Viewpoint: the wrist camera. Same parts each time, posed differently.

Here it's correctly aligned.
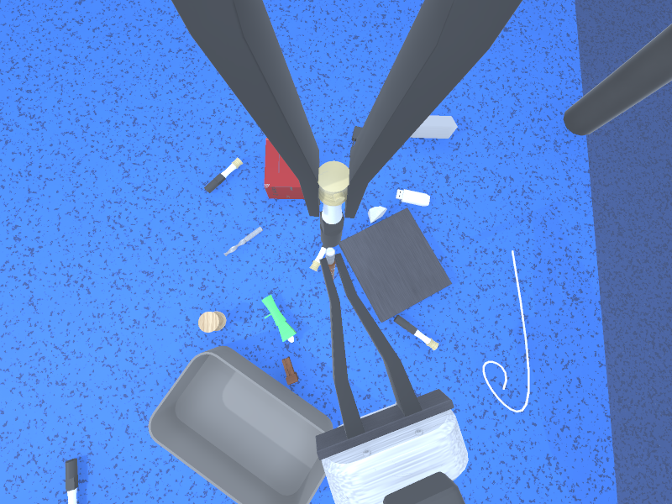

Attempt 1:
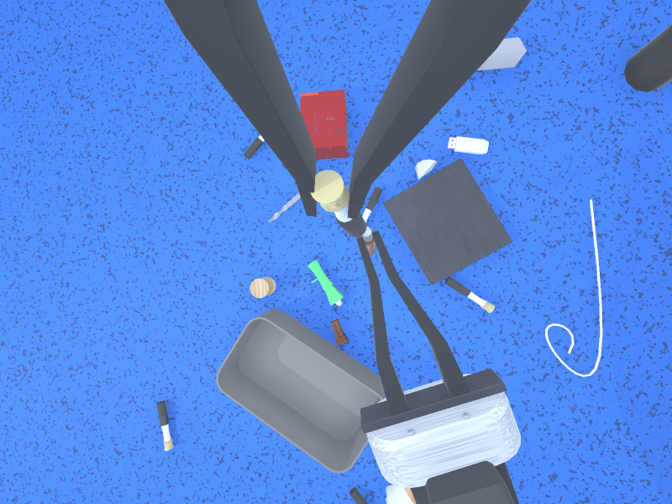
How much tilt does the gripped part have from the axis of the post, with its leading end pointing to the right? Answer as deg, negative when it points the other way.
4.7

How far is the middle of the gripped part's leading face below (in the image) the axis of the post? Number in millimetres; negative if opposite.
-0.4

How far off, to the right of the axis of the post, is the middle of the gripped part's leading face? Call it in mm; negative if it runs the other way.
-5.0

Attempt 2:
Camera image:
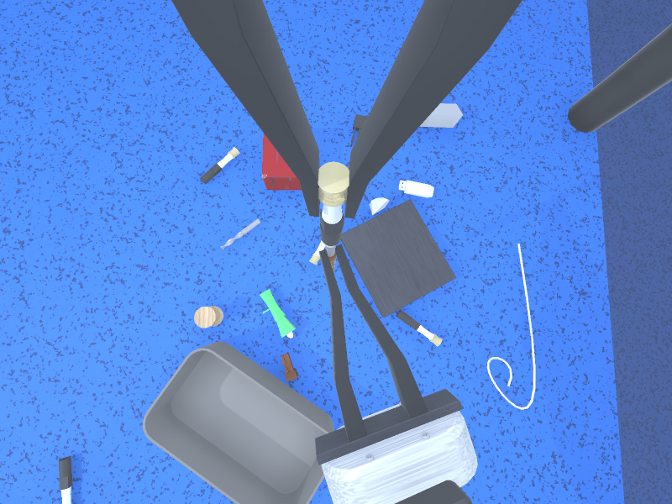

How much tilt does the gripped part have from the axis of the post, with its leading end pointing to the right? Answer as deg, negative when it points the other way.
0.0

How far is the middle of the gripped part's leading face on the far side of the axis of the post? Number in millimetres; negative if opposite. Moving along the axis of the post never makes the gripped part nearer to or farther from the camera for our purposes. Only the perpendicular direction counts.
-0.2

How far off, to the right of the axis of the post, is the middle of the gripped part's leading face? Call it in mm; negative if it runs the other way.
0.1

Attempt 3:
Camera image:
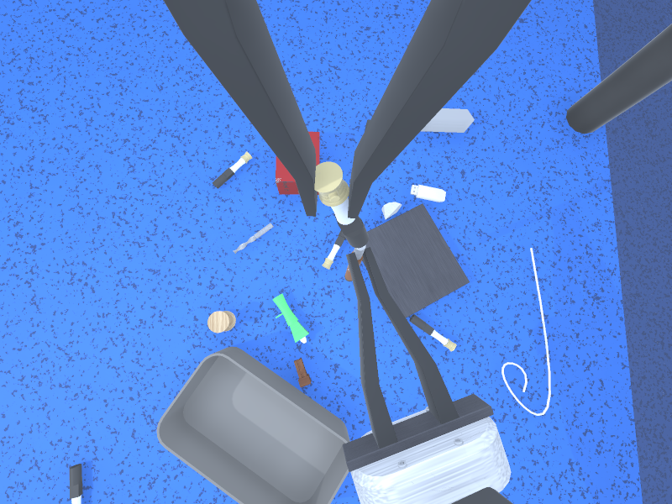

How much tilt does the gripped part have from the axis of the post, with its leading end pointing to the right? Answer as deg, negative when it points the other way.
15.0

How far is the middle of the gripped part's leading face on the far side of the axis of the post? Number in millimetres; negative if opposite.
-0.9

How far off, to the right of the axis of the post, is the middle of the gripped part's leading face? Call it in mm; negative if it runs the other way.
-2.5

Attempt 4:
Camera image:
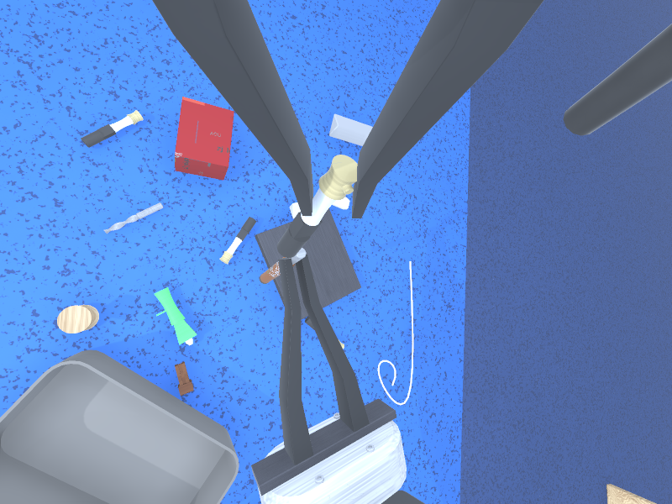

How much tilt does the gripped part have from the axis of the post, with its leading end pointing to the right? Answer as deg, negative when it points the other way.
-2.5

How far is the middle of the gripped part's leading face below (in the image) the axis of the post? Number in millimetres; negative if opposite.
-0.6

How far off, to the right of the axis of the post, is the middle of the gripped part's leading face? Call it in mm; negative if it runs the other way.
-8.8
